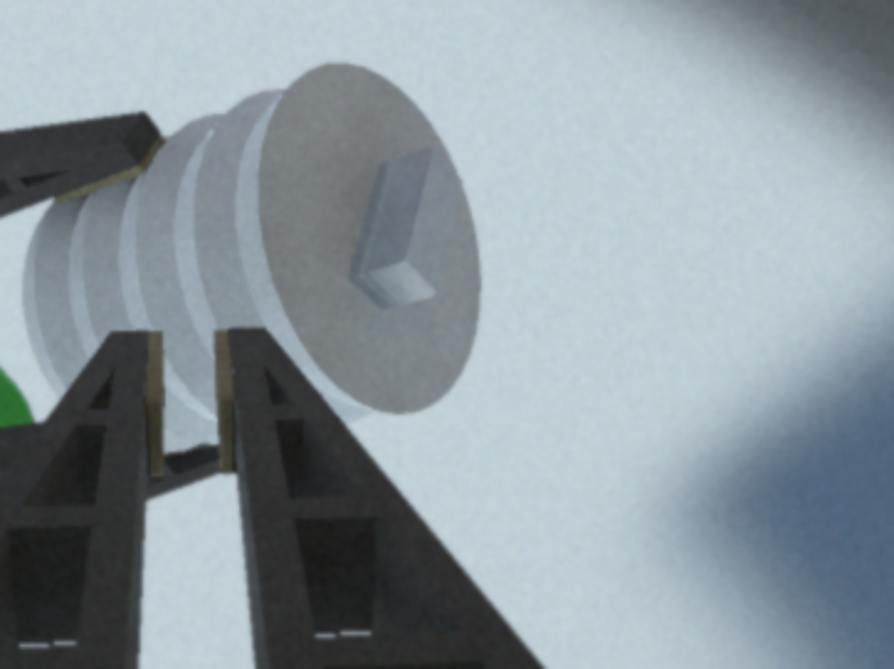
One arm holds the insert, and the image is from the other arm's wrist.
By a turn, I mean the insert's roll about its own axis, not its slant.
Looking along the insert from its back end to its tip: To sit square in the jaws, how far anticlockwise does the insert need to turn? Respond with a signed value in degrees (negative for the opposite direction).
11
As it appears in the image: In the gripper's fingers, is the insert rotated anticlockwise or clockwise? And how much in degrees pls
11° anticlockwise
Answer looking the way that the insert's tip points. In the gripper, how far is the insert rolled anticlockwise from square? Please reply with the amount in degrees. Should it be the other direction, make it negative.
-11
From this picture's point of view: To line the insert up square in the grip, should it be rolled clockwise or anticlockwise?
clockwise
